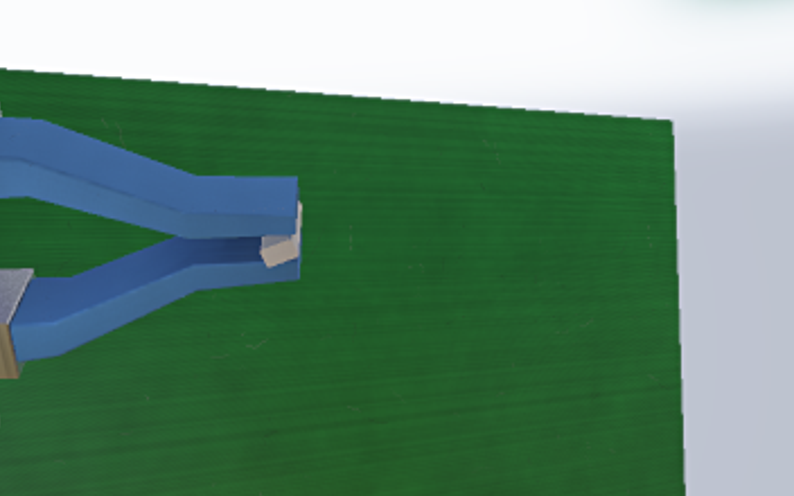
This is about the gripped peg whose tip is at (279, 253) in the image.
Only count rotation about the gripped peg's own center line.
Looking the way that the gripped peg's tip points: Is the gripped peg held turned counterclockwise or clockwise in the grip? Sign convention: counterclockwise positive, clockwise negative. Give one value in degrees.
-19

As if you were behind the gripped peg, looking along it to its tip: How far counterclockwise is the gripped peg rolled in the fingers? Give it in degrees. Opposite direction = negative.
-19

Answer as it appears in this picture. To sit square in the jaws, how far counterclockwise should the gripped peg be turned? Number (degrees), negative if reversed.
-19

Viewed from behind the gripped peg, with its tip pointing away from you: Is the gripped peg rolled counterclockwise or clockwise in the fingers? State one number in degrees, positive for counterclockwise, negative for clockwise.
-19
